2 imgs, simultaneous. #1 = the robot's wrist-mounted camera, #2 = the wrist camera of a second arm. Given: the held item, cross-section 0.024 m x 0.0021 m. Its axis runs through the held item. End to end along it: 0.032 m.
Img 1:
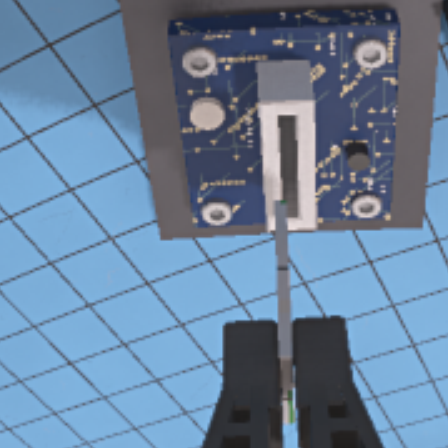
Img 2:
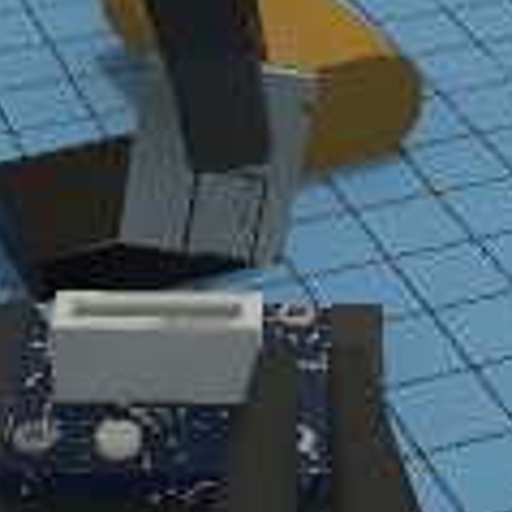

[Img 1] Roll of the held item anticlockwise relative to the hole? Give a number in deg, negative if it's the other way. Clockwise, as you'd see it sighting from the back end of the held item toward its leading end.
0
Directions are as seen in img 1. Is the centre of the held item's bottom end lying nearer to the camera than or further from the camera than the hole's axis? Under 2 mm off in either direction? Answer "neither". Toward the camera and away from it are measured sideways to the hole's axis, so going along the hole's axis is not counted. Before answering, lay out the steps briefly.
Img 1: leading end at (282, 240), hole at (289, 170)
Img 2: leading end at (200, 251), hole at (156, 309)
Let g be the gap along the axis, d the offset away from img 1's camera, and s the offset to the right in img 1
s ≈ -2.2 mm
In img 1 it looks 12.9 mm out along the axis: 0.63 g + 0.77 d + 0.01 s = 12.9
In img 2 it looks 8.1 mm out along the axis: 0.82 g - 0.05 d + 0.57 s = 8.1
Solving: g = 11.8 mm, d = 7.1 mm
Final answer: further
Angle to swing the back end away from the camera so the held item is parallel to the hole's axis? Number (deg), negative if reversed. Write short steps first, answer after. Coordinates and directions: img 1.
If it were straight, the held item would be seen about 43° from end-on
It's seen about 53° from end-on
Its back end leans 53 - 43 = 10° further from the camera, so its leading end points nearer to the camera
Final answer: -10
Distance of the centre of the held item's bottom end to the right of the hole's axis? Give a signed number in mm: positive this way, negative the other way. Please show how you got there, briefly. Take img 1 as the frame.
Leading end at (282, 240), hole at (289, 170)
Gap along the axis ≈ 11.8 mm
Pushed straight in, it lands at (279, 198)
Its miss has a component of 11.4 px to the left
Scale that way ≈ 5.25 px/mm
Offset = 11.4 / 5.25 = 2.2 mm
Final answer: -2.2
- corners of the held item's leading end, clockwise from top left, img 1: (274, 199), (286, 199), (290, 276), (279, 276)
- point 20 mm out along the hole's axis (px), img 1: (294, 242)
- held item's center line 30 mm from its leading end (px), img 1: (287, 382)
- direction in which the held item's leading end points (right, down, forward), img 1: [0.01, -0.91, 0.41]
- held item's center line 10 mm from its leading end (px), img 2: (210, 194)
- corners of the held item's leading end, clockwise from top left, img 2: (119, 235), (280, 259), (280, 267), (118, 243)
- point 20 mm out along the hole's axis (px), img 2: (151, 196)
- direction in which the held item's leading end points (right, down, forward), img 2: [-0.17, 0.80, 0.58]
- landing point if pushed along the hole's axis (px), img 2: (202, 317)
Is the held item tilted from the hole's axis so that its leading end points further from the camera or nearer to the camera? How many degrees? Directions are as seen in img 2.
further, 2°
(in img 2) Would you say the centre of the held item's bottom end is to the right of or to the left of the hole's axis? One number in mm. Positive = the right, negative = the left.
6.8
